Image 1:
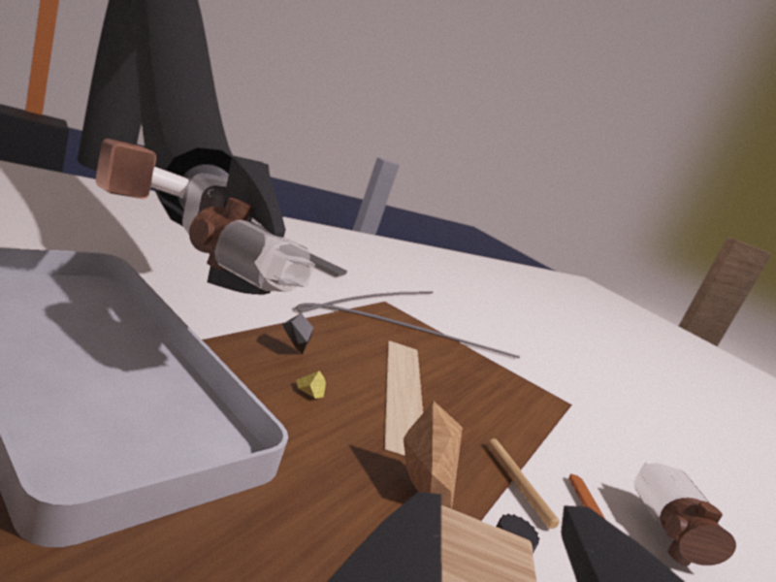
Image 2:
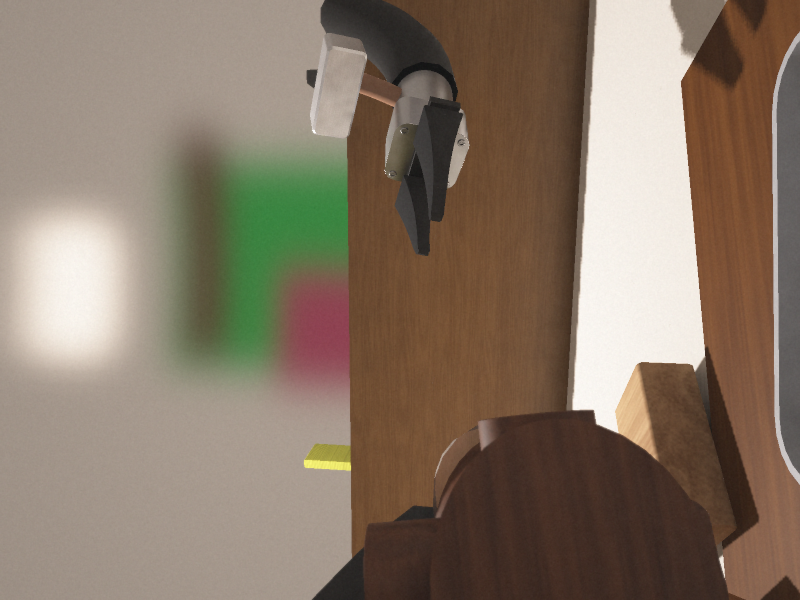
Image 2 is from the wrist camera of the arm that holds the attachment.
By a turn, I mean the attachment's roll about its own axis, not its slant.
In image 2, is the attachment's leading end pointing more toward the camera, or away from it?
Away

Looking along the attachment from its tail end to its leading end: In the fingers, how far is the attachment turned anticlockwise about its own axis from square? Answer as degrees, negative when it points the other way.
9
